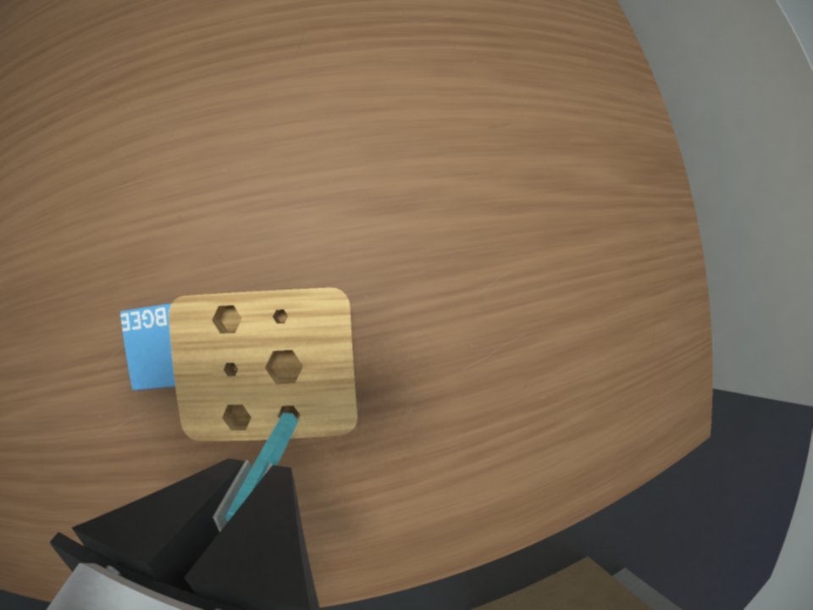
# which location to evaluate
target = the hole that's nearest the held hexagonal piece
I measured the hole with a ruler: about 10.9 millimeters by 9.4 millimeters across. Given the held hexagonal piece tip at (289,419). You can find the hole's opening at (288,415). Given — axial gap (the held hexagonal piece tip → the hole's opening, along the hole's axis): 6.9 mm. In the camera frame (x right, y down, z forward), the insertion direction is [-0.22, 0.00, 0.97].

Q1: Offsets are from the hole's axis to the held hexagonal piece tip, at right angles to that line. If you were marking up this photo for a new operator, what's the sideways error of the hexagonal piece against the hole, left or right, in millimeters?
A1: Right, 1 mm
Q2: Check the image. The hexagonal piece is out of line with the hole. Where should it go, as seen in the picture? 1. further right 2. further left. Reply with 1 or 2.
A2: 2
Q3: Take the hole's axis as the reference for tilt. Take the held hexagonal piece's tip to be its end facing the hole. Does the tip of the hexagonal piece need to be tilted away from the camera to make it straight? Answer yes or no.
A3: yes
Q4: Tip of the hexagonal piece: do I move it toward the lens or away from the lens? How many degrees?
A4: Away from the lens, 21.4°
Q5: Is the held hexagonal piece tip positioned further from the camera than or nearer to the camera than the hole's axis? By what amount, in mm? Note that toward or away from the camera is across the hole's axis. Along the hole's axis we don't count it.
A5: 0 mm
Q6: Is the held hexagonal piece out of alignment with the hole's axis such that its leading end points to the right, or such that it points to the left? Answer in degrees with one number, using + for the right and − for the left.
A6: 8.1
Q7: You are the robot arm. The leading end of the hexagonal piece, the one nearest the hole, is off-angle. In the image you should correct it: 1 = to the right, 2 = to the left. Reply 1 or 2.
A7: 2
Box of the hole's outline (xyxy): [278, 405, 299, 424]
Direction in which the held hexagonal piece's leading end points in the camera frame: [0.04, -0.30, 0.95]
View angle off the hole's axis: 17.4°
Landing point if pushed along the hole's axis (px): (290,415)
